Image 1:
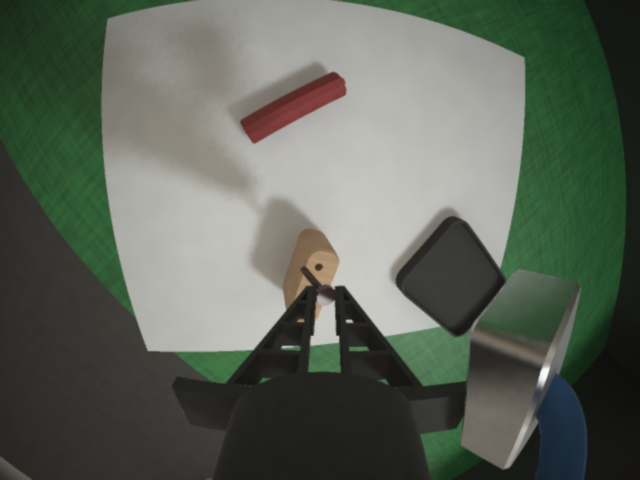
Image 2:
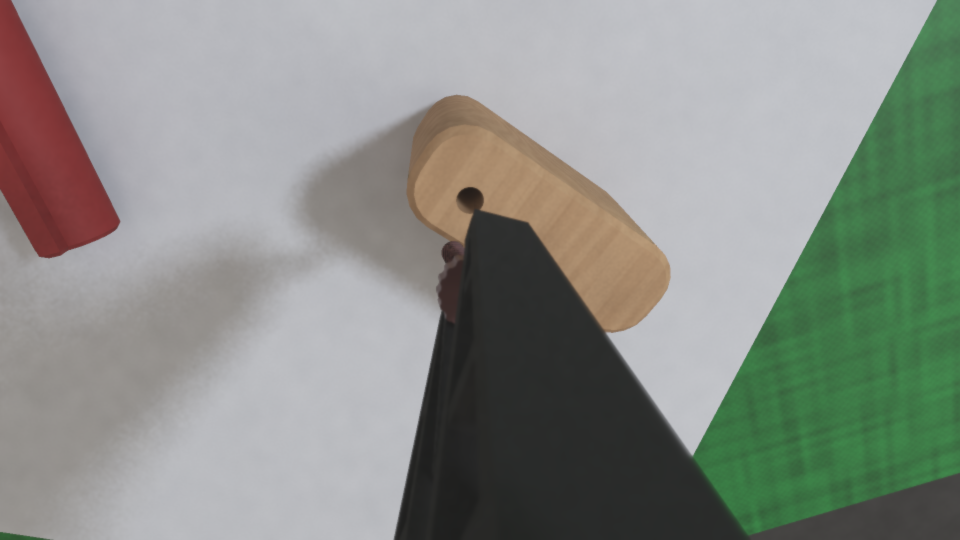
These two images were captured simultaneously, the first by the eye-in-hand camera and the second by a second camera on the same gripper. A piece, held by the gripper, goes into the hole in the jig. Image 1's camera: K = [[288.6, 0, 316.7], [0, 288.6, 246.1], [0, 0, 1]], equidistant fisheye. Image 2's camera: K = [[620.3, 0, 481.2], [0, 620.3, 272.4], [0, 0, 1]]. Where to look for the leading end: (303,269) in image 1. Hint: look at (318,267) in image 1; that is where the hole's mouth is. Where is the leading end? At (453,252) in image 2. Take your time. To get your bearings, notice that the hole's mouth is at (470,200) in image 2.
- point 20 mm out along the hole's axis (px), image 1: (324,281)
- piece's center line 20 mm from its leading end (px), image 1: (315,283)
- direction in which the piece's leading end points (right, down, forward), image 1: [-0.39, -0.35, 0.85]
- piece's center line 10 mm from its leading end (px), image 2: (458,261)
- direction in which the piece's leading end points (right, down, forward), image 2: [-0.15, -0.21, 0.97]
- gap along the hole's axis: 3.2 mm
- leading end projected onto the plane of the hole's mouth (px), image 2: (452,246)
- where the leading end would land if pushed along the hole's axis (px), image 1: (303,267)
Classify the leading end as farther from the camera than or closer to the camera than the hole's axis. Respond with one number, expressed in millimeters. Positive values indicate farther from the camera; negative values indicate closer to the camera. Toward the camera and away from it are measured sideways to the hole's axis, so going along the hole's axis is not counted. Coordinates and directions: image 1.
-4.2
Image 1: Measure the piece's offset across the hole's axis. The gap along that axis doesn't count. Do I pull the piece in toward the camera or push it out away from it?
Push it out away from the camera, 4.2 mm.
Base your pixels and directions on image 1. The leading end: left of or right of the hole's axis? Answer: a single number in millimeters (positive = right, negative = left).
-10.0
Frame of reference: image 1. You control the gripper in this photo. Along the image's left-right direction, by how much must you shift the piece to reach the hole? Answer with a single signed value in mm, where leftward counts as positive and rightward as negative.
-10.0 mm
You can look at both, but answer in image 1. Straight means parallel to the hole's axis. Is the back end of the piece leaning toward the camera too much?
No
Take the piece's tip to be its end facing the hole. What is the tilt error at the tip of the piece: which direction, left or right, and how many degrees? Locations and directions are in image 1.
Left, 11°
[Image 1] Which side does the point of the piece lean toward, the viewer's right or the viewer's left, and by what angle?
The viewer's left, 11°
